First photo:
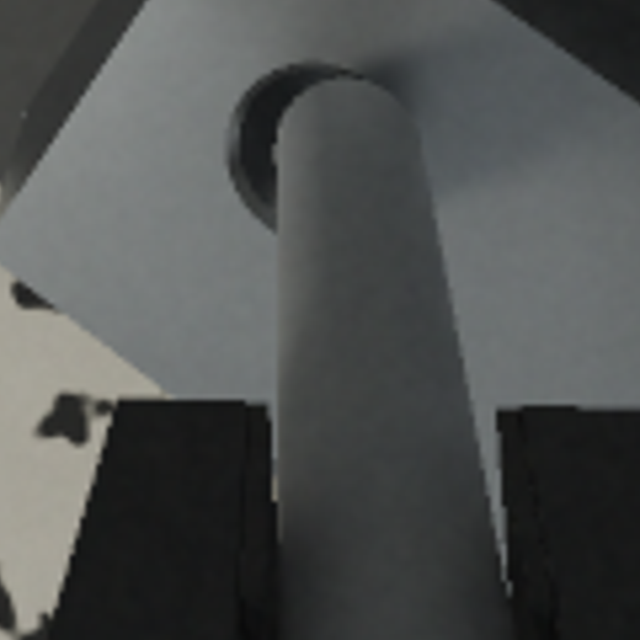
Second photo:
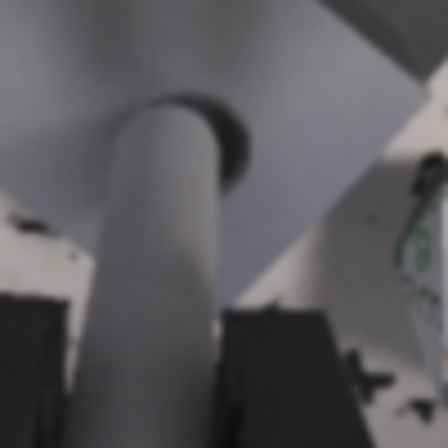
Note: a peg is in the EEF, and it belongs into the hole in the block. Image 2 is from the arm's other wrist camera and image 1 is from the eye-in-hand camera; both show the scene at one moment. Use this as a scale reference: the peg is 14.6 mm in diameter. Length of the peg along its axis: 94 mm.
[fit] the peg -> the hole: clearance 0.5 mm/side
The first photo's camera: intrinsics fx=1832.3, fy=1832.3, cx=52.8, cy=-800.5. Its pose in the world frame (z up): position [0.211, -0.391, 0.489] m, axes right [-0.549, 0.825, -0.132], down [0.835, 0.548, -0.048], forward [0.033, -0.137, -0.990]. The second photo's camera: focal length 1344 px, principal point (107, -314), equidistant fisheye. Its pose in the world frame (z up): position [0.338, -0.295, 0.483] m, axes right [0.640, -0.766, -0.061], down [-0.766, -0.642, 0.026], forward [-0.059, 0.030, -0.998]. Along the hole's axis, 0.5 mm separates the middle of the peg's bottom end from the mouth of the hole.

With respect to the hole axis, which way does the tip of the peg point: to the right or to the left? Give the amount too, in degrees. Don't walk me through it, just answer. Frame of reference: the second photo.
Right, 1 degree
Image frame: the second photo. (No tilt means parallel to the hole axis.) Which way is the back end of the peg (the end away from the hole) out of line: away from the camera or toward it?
Away from the camera
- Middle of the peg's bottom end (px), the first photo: (349, 153)
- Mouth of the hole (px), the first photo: (315, 154)
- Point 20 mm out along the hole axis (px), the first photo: (318, 258)
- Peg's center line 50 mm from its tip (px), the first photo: (377, 445)
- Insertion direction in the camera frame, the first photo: [0.13, 0.05, 0.99]
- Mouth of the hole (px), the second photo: (189, 149)
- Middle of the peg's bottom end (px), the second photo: (166, 151)
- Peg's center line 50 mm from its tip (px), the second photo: (148, 326)
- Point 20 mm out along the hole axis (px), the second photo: (189, 204)
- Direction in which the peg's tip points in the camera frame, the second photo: [0.08, -0.06, 0.99]
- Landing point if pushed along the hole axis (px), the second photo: (166, 150)
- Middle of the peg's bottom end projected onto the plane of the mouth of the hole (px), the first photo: (349, 151)
